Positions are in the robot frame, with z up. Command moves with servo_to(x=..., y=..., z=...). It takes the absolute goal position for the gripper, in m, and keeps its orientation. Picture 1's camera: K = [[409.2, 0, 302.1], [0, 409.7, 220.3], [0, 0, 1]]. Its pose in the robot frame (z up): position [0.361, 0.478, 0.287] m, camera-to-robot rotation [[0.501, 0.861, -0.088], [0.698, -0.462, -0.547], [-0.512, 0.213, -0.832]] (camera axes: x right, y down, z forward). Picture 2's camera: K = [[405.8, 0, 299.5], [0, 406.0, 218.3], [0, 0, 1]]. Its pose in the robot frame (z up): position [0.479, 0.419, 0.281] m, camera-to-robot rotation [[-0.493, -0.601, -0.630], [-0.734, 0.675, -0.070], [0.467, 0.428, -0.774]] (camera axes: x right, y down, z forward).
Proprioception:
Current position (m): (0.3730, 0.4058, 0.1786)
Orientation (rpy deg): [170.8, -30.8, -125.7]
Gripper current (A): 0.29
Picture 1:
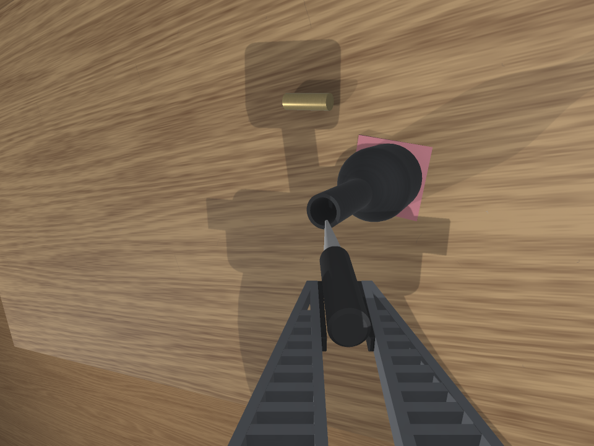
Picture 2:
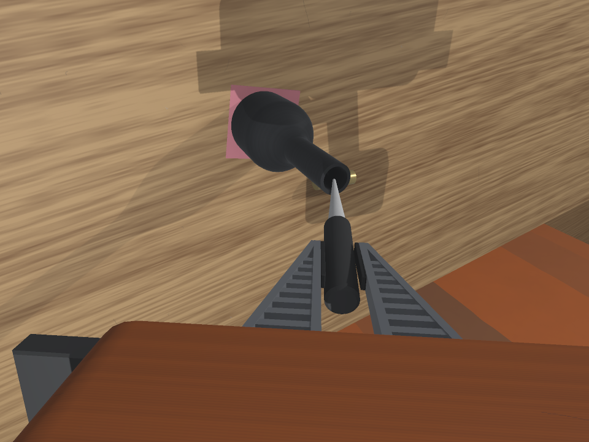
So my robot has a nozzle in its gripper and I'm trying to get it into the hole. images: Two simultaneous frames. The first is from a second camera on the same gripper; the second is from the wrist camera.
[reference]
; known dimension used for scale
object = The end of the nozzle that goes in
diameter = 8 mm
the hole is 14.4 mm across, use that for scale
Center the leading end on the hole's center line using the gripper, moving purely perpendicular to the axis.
servo_to(x=0.3678, y=0.4034, z=0.1790)
